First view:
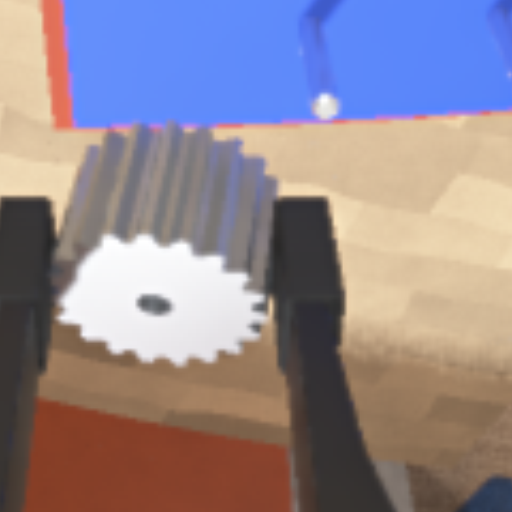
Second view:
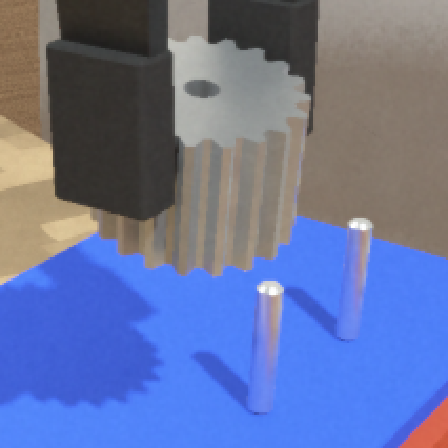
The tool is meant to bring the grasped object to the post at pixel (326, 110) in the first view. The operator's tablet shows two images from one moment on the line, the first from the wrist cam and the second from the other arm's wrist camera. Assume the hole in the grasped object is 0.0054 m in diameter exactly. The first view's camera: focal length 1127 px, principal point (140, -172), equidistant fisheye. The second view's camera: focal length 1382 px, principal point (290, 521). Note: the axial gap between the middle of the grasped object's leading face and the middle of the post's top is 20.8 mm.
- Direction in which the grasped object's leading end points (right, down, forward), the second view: [-0.10, 0.69, 0.72]
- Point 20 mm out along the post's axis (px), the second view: (280, 177)
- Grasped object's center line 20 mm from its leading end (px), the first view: (156, 293)

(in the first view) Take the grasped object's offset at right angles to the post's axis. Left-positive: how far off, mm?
25 mm
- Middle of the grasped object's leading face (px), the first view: (178, 190)

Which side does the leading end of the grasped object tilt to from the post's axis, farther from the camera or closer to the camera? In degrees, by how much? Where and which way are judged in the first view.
Closer, 6°

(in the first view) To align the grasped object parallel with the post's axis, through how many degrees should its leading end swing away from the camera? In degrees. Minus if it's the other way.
+6
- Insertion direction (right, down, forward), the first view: [0.02, -0.42, 0.91]
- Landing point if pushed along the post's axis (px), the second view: (187, 333)

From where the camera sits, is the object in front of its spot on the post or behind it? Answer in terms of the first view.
in front
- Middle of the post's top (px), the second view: (270, 284)
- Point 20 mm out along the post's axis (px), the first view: (340, 189)
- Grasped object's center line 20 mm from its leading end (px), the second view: (200, 101)
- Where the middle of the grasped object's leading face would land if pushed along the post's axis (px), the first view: (177, 107)

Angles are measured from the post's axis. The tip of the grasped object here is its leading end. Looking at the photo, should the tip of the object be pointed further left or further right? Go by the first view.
It should be pointed further left.

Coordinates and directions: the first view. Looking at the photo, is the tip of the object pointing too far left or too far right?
It's pointing too far right.
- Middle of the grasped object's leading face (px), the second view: (193, 215)

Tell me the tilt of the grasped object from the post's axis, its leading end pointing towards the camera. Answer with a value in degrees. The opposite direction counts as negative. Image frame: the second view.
-11

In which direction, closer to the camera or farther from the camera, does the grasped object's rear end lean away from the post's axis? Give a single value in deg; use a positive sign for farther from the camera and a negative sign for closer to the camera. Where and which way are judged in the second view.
-11
